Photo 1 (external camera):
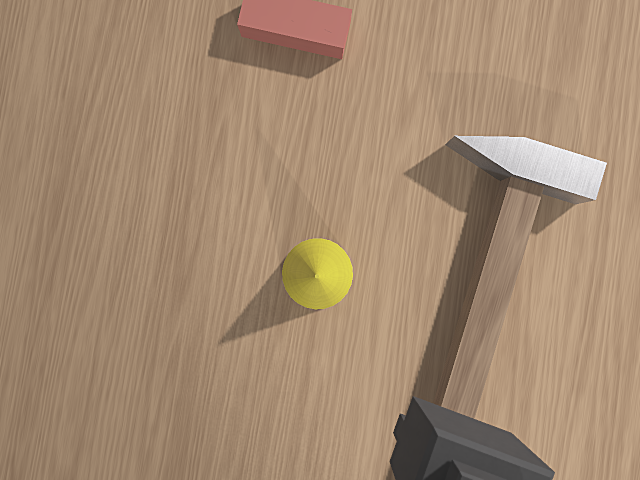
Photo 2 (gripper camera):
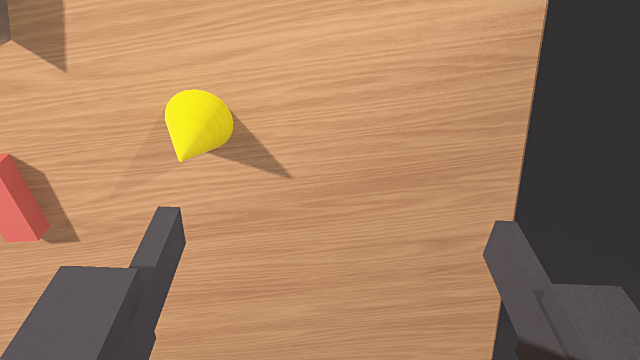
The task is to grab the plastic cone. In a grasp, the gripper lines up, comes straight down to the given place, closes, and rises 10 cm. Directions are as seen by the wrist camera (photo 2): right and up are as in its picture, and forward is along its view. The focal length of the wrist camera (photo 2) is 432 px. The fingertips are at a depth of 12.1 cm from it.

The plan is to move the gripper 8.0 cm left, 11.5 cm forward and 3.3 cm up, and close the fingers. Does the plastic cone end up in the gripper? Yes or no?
Yes

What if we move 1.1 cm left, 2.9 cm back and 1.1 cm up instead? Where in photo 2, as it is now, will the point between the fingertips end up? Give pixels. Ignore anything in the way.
(290, 196)

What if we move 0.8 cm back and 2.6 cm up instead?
(339, 137)

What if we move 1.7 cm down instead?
(337, 293)

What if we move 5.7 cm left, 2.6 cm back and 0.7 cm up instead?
(83, 216)
